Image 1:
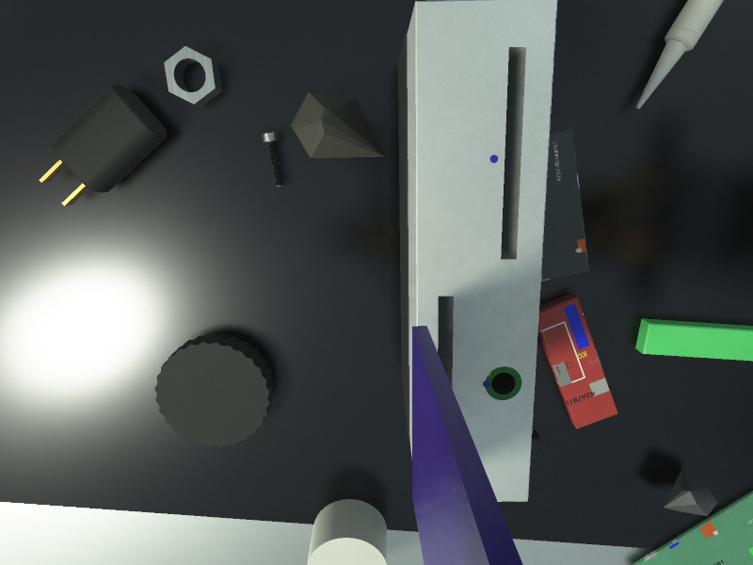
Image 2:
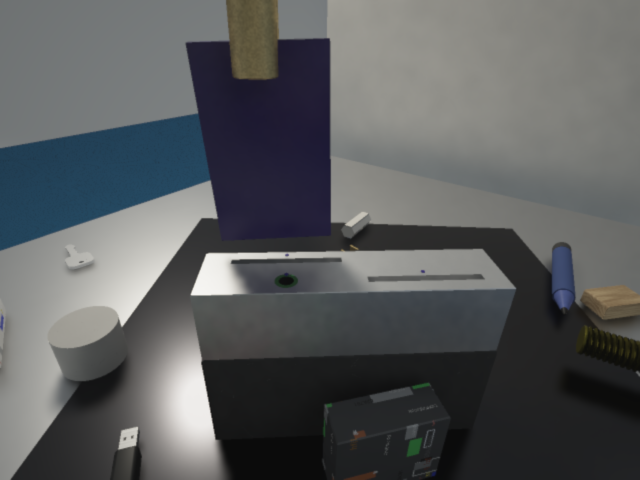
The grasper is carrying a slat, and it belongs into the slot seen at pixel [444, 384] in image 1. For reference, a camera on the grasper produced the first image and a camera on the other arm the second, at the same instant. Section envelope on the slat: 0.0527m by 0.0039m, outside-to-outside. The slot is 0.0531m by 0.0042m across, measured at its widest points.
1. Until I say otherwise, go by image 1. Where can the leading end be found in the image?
[419, 415]
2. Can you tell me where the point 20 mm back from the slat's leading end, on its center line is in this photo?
[430, 460]
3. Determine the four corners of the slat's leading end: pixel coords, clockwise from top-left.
[411, 326], [426, 325], [425, 496], [412, 497]
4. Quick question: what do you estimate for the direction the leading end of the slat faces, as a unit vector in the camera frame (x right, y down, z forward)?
[-0.05, -0.28, 0.96]
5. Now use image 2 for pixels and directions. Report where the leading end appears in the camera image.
[276, 236]
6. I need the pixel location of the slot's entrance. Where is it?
[286, 260]
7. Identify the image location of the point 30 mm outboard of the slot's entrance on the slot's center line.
[285, 203]
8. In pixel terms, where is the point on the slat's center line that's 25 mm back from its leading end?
[272, 189]
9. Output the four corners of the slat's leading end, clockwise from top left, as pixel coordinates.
[222, 236], [330, 231], [331, 235], [221, 241]
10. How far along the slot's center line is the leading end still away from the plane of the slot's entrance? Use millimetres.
9 mm
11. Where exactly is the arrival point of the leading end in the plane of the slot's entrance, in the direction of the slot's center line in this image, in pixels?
[277, 252]
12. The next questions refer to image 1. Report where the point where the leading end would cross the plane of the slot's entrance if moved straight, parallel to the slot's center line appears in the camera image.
[416, 400]
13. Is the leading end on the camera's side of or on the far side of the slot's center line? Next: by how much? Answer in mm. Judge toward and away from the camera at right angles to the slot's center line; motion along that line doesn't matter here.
3 mm to the far side
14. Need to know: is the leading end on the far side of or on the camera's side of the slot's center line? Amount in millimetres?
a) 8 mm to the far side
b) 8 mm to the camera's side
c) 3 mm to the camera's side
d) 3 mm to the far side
d
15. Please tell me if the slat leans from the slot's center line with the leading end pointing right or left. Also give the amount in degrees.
3° left
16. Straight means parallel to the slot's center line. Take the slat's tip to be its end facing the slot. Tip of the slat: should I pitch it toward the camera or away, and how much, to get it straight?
Away, 3°
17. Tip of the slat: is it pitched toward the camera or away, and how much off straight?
Toward, 3°
